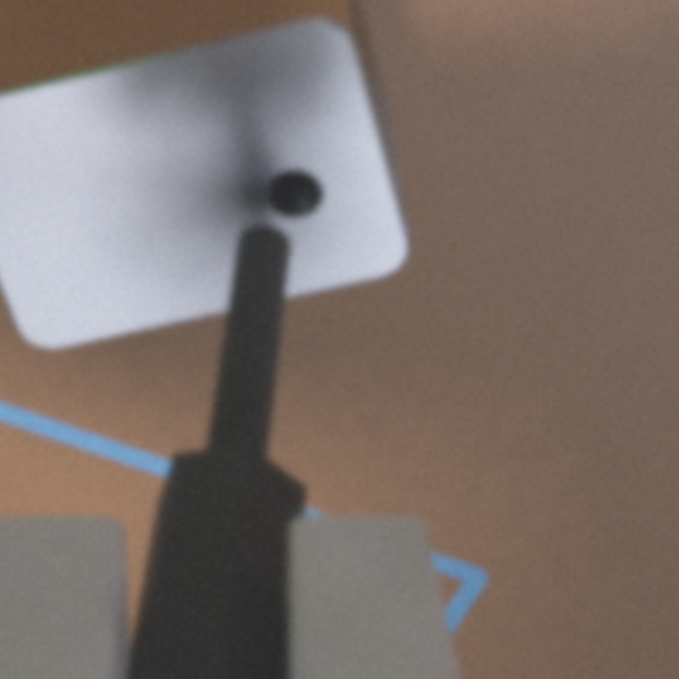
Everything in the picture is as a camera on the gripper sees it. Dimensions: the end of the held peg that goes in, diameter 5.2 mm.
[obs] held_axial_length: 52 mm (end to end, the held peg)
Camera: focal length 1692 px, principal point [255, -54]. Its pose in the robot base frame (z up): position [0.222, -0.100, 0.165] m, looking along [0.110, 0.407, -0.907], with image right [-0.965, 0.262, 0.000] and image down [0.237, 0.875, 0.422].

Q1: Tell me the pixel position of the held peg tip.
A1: [264, 244]

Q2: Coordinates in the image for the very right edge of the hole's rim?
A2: [324, 193]

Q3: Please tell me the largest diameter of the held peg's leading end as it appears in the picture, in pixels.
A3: 55 px

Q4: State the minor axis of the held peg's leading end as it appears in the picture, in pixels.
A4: 41 px

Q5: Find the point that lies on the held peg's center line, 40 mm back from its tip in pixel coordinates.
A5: [216, 602]

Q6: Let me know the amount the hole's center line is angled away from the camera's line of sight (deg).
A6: 33.3 degrees

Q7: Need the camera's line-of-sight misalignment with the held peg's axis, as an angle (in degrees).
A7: 42.0 degrees

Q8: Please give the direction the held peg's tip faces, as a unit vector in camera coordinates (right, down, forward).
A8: [0.09, -0.52, 0.85]

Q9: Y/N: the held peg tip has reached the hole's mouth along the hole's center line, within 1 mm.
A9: no

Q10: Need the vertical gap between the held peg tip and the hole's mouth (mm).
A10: 4.4 mm

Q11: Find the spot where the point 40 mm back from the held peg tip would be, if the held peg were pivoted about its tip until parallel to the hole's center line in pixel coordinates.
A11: [267, 560]

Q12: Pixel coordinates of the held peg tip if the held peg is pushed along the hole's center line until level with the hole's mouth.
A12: [264, 218]

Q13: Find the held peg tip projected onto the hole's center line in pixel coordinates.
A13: [295, 220]

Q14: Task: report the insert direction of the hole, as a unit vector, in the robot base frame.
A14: [0.00, 0.00, -1.00]

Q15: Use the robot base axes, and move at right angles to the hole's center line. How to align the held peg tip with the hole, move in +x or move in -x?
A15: -x

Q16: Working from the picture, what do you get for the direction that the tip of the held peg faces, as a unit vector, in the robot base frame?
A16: [-0.12, -0.09, -0.99]

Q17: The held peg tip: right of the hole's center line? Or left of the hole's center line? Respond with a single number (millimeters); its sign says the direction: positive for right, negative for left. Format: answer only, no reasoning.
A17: -3.0

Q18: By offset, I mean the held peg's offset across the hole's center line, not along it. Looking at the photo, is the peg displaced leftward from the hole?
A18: Yes

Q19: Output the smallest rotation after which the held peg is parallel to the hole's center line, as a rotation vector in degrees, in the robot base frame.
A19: [5, -7, 0]

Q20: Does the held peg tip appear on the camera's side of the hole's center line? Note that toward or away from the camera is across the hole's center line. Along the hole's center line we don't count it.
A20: no

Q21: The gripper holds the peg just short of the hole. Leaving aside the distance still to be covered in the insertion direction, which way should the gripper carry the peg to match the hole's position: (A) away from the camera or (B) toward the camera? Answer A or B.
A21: B

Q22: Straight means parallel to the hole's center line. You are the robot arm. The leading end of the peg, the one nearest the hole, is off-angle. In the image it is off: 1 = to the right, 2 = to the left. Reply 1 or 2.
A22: 1

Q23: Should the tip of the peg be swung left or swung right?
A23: It should be swung left.

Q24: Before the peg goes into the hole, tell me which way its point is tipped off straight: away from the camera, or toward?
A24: Toward

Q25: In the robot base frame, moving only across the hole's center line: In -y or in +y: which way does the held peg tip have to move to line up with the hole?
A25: -y
